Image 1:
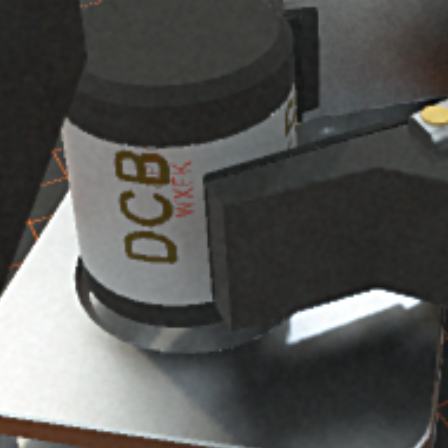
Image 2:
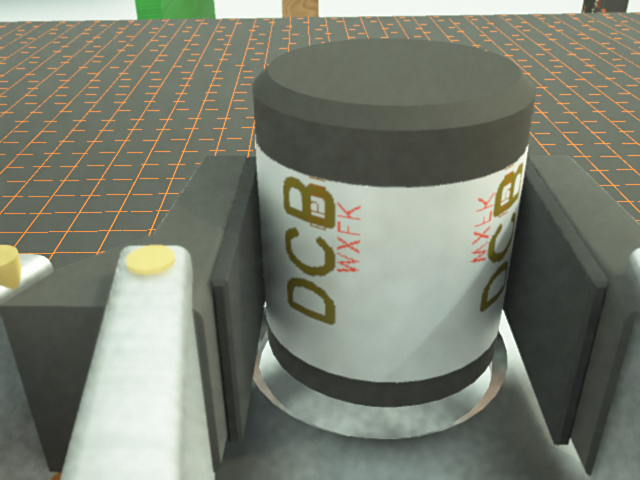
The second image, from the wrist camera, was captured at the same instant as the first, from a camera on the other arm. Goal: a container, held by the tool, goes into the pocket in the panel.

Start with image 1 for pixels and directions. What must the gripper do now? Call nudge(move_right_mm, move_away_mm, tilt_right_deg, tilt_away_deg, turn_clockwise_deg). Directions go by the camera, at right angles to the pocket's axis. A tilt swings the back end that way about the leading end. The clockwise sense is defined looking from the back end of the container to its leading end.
nudge(1.2, -0.6, 0, 0, 0)

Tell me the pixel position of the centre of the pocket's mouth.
[199, 259]

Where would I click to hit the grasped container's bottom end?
[192, 257]

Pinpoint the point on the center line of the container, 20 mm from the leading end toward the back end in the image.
[183, 157]

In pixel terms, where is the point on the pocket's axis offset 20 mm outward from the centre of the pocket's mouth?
[191, 159]

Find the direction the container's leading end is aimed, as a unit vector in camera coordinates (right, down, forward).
[0.02, 0.90, 0.44]

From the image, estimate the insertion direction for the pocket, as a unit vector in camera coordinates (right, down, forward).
[0.02, 0.90, 0.44]

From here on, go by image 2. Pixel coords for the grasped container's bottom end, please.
[379, 336]

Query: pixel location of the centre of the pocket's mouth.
[374, 341]

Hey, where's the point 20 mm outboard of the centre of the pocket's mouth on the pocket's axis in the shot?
[379, 229]

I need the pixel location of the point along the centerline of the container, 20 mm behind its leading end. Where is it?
[384, 225]

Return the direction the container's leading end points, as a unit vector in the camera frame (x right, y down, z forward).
[0.01, 0.87, 0.49]

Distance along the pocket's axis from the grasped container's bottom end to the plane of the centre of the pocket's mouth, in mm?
0.2 mm

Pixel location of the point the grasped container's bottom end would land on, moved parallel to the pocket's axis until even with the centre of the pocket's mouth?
[379, 337]

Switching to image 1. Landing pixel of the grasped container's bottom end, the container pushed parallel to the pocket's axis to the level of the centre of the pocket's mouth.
[192, 258]
